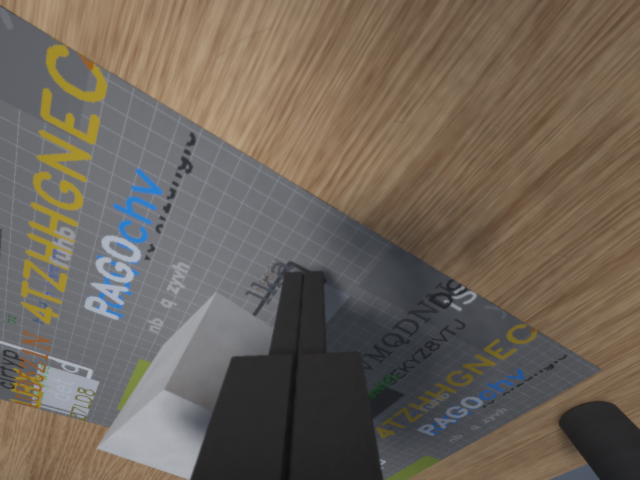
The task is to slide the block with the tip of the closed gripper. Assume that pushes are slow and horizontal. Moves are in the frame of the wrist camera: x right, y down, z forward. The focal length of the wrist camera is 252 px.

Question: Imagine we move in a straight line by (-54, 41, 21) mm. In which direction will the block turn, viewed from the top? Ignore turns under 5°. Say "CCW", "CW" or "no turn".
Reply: CCW

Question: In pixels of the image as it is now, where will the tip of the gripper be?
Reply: (217, 348)
